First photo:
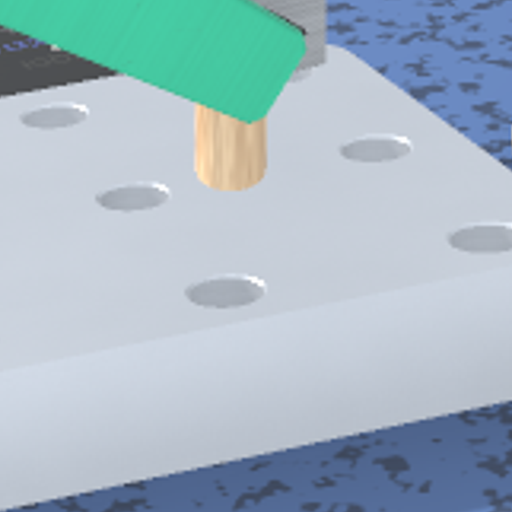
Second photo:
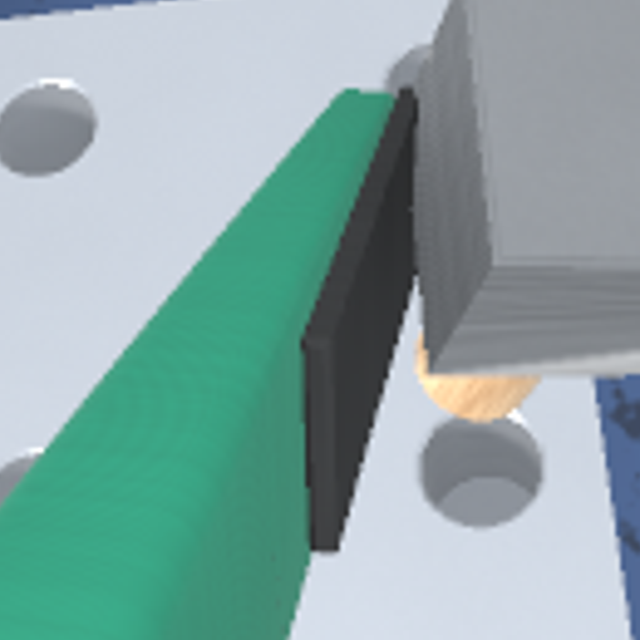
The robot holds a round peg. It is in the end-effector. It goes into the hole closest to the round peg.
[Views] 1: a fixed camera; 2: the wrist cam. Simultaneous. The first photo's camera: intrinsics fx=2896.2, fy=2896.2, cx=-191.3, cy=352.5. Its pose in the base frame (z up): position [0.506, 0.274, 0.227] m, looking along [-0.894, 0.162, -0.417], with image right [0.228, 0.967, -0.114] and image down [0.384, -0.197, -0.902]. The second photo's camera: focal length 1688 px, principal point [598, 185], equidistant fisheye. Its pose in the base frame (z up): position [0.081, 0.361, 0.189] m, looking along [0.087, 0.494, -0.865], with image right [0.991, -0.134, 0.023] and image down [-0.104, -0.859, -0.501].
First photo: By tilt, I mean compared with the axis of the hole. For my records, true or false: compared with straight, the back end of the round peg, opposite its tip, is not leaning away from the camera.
True
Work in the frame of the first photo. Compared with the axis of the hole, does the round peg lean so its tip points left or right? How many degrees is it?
left, 2 deg
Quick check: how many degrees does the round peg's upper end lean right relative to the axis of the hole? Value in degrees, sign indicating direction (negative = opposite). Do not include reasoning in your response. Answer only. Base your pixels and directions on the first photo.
2
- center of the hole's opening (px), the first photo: [225, 290]
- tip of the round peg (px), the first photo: [231, 169]
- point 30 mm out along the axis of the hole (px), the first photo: [216, 124]
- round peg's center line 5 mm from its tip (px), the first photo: [230, 145]
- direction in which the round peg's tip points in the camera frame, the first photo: [0.10, 0.75, 0.66]
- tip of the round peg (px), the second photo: [475, 361]
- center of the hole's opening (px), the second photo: [480, 465]
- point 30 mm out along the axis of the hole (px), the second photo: [467, 344]
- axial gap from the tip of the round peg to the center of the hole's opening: 22 mm
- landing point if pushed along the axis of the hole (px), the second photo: [484, 447]
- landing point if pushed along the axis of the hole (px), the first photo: [238, 289]
